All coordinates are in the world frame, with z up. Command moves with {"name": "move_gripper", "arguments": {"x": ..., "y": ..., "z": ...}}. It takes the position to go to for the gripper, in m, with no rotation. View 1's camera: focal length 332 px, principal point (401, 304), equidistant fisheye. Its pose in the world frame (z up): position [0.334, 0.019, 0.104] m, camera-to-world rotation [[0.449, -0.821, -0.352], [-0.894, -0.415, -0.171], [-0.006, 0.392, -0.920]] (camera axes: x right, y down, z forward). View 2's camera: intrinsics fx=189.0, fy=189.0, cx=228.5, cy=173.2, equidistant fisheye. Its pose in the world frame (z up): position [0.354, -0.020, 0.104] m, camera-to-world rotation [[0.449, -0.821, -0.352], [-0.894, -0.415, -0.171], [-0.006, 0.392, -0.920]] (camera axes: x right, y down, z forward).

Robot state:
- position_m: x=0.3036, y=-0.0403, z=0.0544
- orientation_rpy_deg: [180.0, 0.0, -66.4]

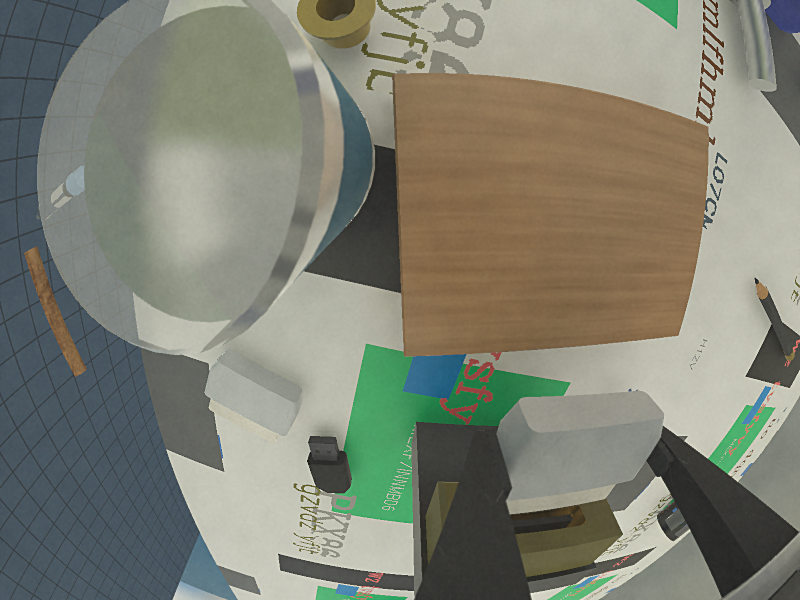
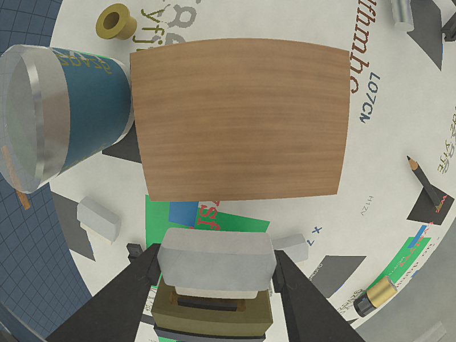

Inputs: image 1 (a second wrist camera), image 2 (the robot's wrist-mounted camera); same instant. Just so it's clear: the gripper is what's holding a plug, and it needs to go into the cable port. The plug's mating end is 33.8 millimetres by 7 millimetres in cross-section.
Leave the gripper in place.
{"name": "move_gripper", "arguments": {"x": 0.3036, "y": -0.0403, "z": 0.0544}}

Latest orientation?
[180.0, 0.0, -66.4]

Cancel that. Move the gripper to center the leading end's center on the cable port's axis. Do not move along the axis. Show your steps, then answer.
Now at x=0.3036, y=-0.0403, z=0.0544
Move by x=-0.0011, y=0.0030, z=0.0020
x: 0.3036 - 0.0011 = 0.3025
y: -0.0403 + 0.0030 = -0.0373
z: 0.0544 + 0.0020 = 0.0564
So: {"name": "move_gripper", "arguments": {"x": 0.3025, "y": -0.0373, "z": 0.0564}}
